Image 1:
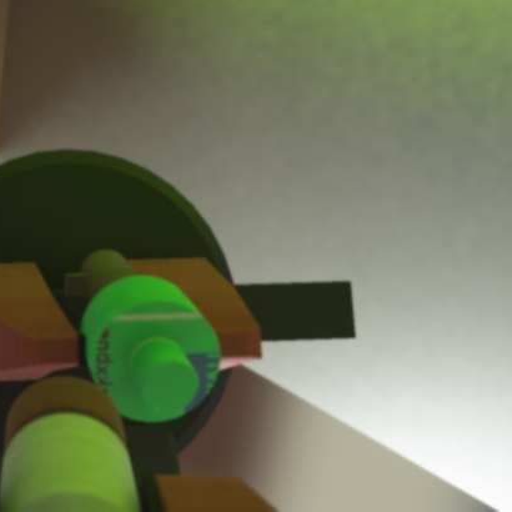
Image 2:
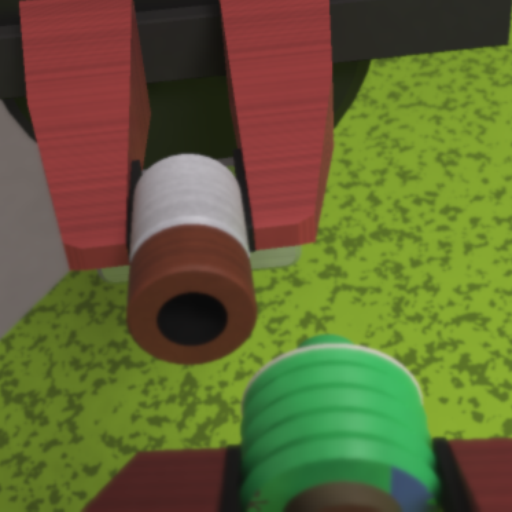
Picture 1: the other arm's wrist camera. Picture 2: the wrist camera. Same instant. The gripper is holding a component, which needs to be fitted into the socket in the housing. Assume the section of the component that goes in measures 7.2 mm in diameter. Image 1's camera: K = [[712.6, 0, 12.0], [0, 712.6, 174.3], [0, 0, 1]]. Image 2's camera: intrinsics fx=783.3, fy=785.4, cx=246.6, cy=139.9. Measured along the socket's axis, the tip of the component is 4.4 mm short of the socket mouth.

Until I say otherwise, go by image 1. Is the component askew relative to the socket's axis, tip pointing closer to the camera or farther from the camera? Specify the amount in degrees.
Farther, 2°

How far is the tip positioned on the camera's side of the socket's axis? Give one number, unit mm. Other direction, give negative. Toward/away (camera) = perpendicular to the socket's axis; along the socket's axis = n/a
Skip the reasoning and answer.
+1

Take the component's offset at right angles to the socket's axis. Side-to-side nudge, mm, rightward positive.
-14 mm

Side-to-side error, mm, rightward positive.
14 mm

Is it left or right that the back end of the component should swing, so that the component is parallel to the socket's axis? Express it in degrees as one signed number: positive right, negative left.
+6

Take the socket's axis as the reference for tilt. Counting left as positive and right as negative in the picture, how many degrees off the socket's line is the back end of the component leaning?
6°

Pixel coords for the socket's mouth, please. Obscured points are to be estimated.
(63, 428)

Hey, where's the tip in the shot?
(170, 386)

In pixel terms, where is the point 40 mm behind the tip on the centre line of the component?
(107, 279)

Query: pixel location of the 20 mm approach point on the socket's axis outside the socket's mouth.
(59, 356)

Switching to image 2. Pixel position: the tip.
(326, 358)

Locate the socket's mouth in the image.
(192, 319)

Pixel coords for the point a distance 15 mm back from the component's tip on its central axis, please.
(338, 487)

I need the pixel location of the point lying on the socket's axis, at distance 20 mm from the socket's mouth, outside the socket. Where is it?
(199, 485)

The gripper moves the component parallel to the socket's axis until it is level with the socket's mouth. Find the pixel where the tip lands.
(319, 328)

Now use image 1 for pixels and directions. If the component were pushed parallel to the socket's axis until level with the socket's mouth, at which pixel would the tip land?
(177, 403)

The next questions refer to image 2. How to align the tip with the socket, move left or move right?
Left

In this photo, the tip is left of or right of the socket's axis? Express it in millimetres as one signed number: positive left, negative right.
-13
